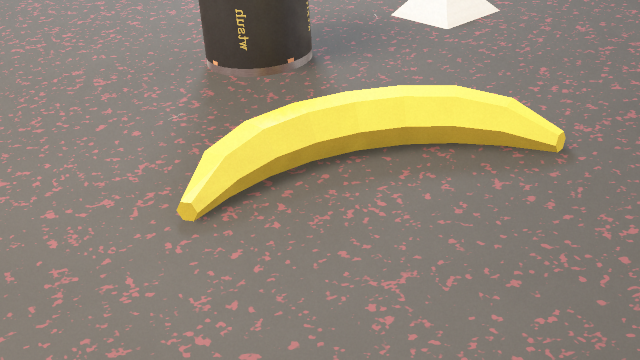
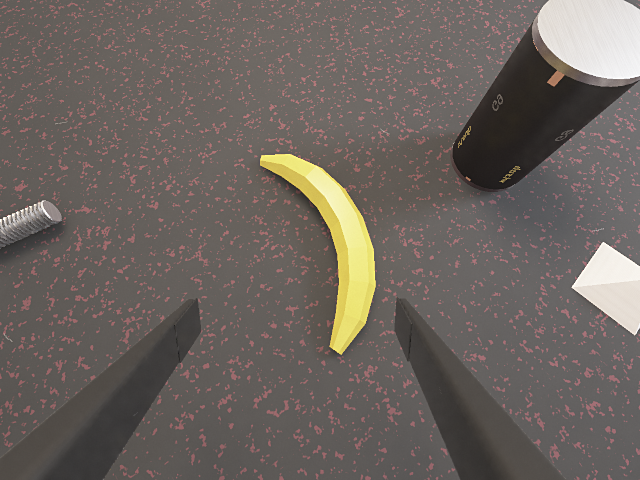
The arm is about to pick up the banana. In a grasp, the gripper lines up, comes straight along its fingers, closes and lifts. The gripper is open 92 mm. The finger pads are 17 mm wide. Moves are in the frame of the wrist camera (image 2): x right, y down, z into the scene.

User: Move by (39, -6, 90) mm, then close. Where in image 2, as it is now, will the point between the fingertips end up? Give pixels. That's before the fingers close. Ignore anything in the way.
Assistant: (357, 278)

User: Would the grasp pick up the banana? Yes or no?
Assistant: Yes

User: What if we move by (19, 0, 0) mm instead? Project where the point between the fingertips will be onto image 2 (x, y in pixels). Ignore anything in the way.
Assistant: (337, 314)

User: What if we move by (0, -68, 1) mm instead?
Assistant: (297, 169)
